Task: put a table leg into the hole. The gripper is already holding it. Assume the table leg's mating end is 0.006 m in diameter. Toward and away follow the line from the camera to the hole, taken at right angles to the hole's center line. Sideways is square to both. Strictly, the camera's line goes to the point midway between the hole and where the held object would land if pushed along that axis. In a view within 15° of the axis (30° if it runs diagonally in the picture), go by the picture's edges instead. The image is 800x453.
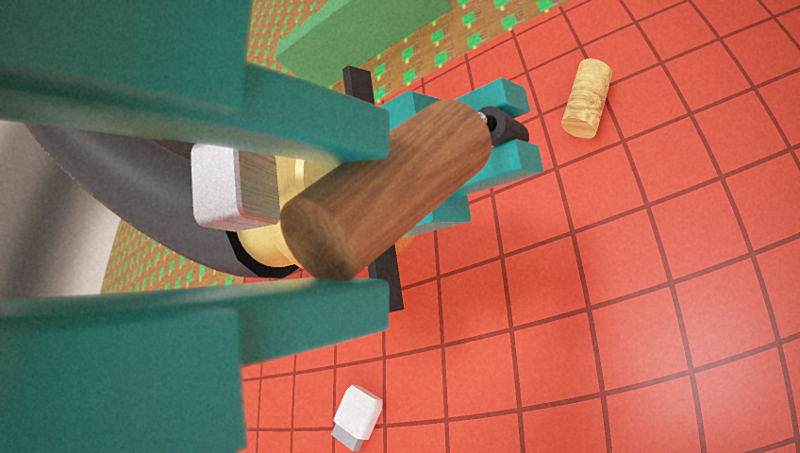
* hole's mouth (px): (488, 124)
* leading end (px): (479, 119)
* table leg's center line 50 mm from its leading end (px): (404, 175)
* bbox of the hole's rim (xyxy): [479, 114, 497, 133]
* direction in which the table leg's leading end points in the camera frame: [0.55, -0.48, 0.68]
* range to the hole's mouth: 16.6 cm
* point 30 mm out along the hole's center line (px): (448, 103)
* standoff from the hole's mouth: 7.5 mm
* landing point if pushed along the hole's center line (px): (488, 124)
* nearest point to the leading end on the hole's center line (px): (479, 119)

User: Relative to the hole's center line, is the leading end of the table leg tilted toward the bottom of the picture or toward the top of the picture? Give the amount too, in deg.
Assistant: up, 26.7°

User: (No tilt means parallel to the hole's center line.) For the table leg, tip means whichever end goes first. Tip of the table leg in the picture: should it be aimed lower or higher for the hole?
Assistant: lower

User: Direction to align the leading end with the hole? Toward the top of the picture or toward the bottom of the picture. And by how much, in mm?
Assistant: up, 0.1 mm
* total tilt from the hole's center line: 30.1°
